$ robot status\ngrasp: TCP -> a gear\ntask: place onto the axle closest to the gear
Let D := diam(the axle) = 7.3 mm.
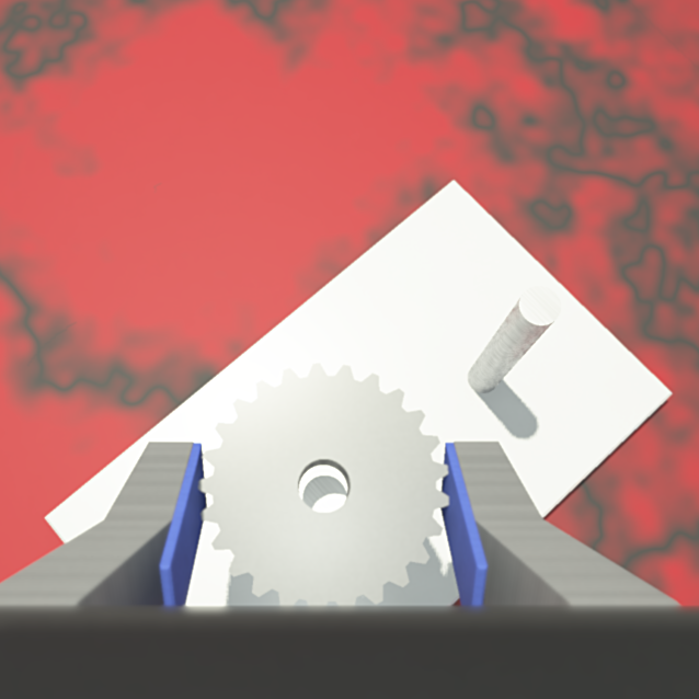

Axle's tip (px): x=324, y=497
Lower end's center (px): x=323, y=489
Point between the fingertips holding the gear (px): x=323, y=474
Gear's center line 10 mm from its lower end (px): x=324, y=485
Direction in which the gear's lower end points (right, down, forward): [-0.01, 0.20, 0.98]
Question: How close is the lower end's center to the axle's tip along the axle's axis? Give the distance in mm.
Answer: Hard to tell from nearly end-on: probably 0 to 10 mm. A side view would settle it.
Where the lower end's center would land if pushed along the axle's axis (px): x=323, y=491
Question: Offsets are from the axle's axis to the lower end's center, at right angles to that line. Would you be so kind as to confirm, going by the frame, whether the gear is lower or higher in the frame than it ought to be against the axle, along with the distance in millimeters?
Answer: Higher, 0.9 mm
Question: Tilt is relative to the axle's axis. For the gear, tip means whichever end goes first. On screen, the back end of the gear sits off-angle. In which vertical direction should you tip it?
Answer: Up
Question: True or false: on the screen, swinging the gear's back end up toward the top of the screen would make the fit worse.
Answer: False
